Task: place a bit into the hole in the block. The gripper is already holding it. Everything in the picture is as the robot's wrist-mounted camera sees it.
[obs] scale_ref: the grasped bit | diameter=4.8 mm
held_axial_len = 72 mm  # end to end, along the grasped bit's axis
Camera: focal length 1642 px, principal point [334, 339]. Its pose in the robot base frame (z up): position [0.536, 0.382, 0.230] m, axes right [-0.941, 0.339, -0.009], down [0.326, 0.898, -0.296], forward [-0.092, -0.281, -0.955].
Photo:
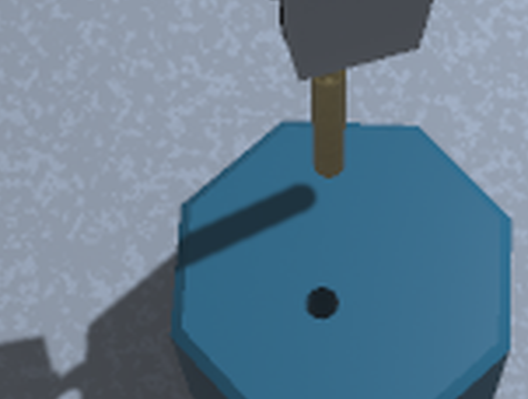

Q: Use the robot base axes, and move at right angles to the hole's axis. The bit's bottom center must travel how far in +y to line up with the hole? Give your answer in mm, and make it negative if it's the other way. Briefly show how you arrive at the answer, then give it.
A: Move right ≈ -2.0 mm, along [-0.95, 0.30, 0.00]
Move away from the camera ≈ -19.8 mm, along [-0.30, -0.95, 0.00]
y: -2.0 × 0.3 + -19.8 × -0.95 = 18.2 mm
Answer: +18.2
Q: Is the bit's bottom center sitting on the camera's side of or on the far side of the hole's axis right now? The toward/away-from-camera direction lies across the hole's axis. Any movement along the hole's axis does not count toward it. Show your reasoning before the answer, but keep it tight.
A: Bottom at [329, 164], hole at [321, 303]
Gap along the axis ≈ 7.9 mm
Pushed straight in, it lands at [329, 184]
Its miss has a component of 118.4 px away from the camera
Scale that way ≈ 5.98 px/mm
Offset = 118.4 / 5.98 = 19.8 mm
Answer: far side
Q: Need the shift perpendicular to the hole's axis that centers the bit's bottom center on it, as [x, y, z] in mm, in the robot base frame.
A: [7.8, 18.3, 0.0]
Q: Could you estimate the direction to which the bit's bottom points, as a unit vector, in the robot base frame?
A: [0.01, 0.00, -1.00]
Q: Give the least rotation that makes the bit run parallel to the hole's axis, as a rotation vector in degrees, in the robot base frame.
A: [0, 1, 0]
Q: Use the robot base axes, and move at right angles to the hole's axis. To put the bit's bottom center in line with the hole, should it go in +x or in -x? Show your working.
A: Move right ≈ -2.0 mm, along [-0.95, 0.30, 0.00]
Move away from the camera ≈ -19.8 mm, along [-0.30, -0.95, 0.00]
x: -2.0 × -0.95 + -19.8 × -0.3 = 7.8 mm
Answer: +x
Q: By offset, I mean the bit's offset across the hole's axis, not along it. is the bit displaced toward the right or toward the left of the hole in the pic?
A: toward the right
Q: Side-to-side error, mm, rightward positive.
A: 2.0 mm
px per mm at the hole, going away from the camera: 6.1
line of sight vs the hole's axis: 18°
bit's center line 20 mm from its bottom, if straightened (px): [327, 108]
